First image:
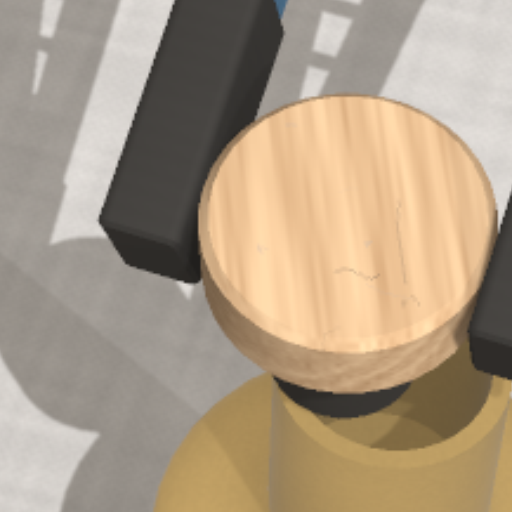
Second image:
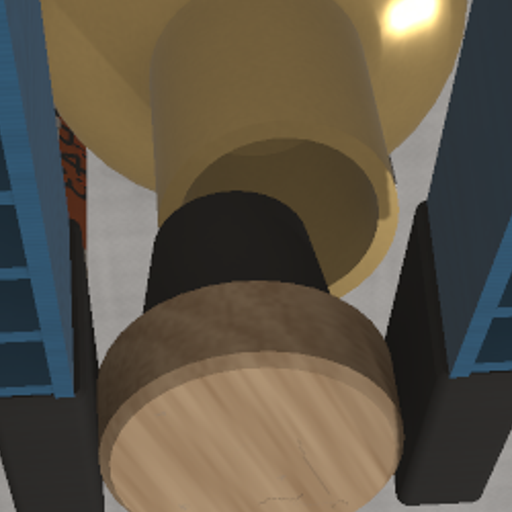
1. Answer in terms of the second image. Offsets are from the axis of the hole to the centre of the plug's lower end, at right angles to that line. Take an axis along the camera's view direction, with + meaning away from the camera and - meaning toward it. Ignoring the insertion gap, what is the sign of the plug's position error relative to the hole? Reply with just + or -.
+
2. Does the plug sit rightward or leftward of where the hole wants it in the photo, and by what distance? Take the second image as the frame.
Leftward, 5.3 mm
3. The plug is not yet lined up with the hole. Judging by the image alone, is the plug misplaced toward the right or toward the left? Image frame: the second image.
Toward the left
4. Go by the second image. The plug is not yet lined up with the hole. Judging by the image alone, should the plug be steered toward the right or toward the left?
Toward the right
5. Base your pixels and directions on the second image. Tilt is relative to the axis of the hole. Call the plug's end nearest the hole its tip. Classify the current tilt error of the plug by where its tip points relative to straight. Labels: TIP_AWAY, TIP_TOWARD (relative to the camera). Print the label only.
TIP_TOWARD
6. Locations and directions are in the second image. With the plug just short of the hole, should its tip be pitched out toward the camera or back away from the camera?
Back away from the camera
